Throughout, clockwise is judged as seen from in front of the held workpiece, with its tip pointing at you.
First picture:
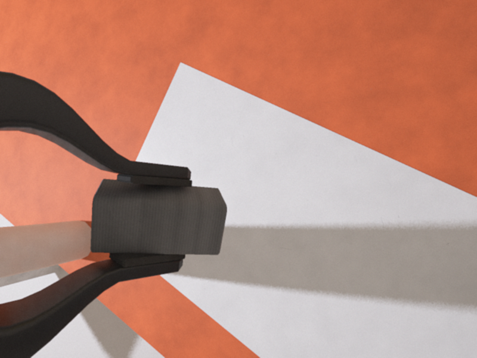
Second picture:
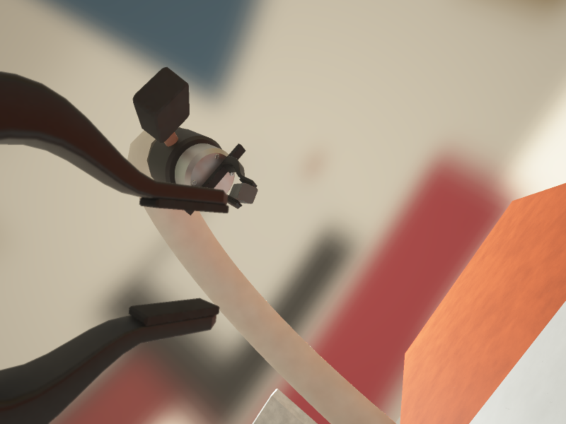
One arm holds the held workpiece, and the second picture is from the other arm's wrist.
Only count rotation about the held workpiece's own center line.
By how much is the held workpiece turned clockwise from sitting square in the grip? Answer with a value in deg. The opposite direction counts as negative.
-18
